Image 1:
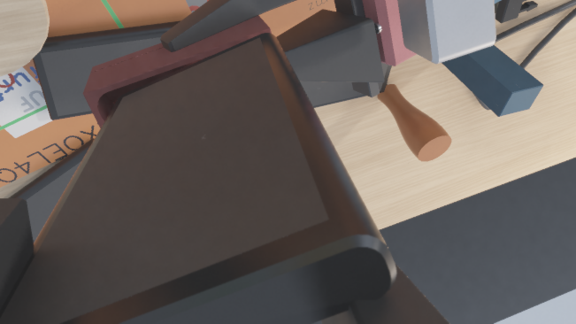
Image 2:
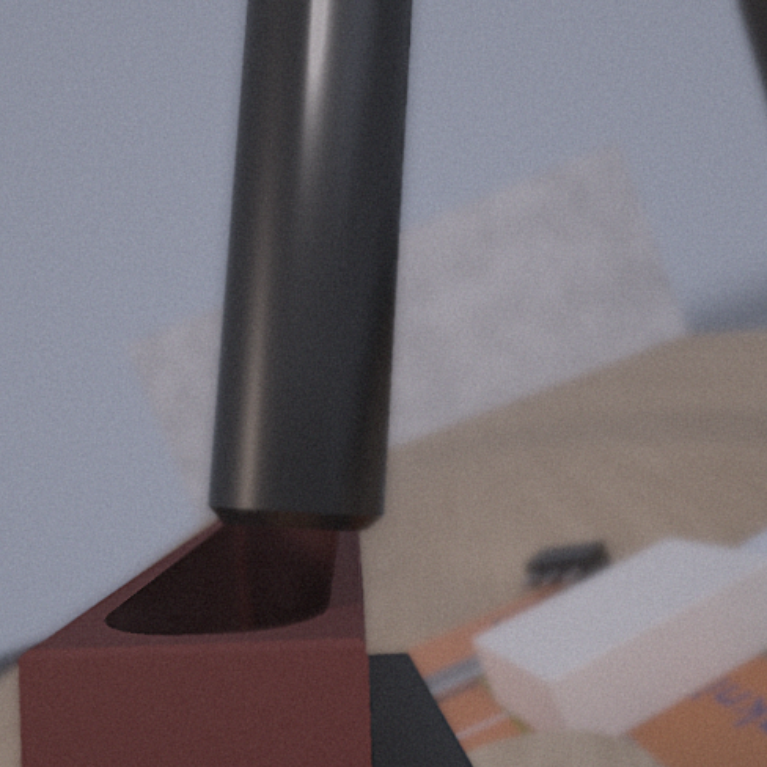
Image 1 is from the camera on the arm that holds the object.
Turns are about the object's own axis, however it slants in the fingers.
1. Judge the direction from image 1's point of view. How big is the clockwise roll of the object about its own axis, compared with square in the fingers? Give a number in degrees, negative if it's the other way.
-24
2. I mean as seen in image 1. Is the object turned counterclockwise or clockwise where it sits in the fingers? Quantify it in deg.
24° counterclockwise
